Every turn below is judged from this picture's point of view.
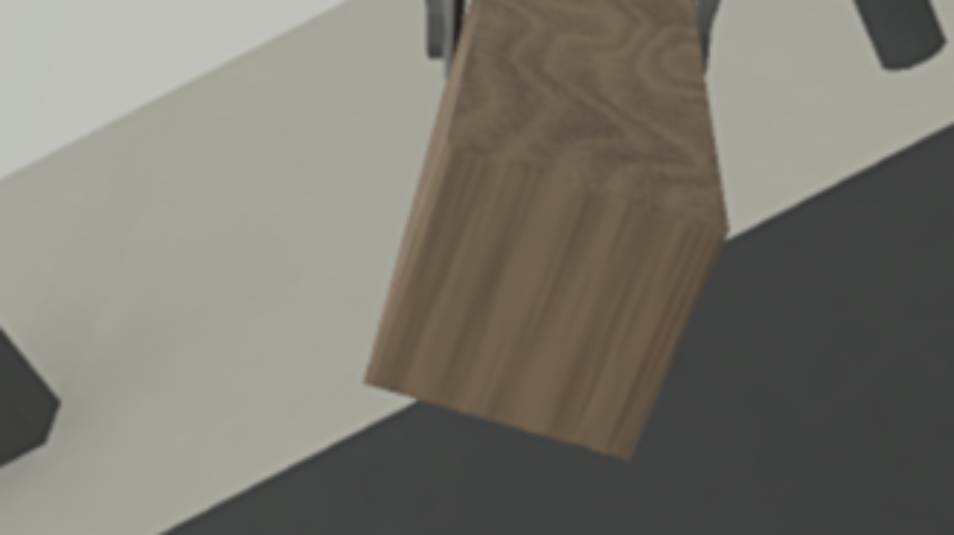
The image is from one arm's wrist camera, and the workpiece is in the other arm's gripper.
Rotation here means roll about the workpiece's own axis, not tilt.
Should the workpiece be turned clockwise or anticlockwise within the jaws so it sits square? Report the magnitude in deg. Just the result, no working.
anticlockwise, 16 degrees
